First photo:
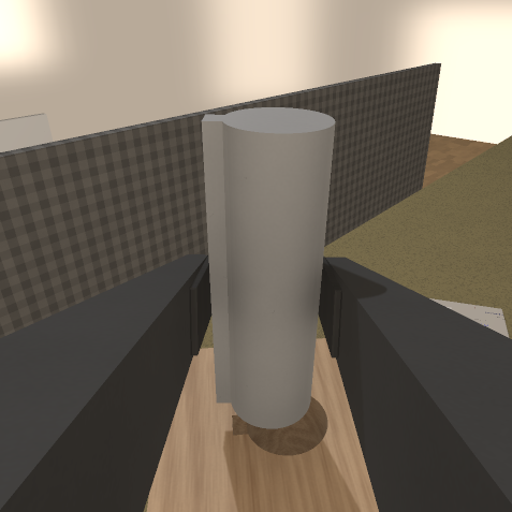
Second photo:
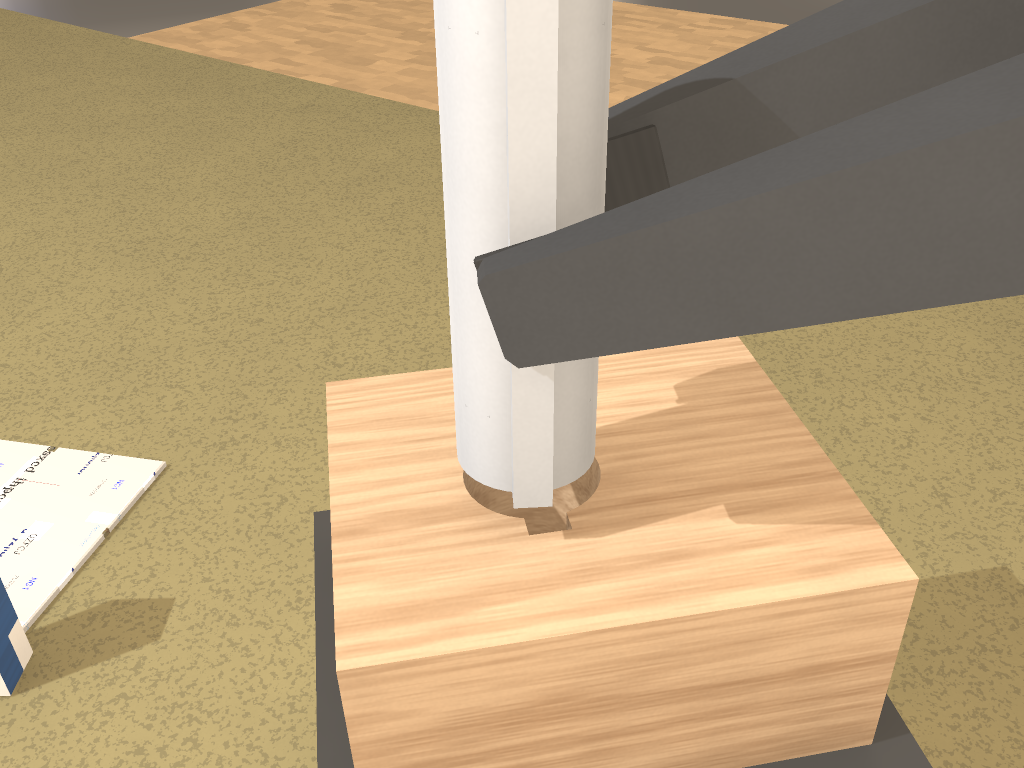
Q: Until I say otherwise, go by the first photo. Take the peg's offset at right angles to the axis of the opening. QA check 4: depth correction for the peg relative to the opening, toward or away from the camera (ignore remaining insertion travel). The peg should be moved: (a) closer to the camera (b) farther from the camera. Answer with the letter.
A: a
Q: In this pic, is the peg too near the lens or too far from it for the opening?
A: Too far
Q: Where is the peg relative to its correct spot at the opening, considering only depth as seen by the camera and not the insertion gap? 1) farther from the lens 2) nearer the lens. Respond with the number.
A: 1
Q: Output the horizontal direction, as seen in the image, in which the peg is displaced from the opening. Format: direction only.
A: left
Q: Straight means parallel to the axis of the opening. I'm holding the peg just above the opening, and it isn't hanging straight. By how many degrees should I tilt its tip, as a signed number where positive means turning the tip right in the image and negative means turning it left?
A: 2°
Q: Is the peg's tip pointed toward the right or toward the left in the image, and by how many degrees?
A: Toward the left, 2°
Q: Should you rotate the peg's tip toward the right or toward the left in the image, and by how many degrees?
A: Toward the right, 2°
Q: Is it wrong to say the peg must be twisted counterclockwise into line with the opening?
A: No
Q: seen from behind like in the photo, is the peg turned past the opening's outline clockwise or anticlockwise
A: clockwise
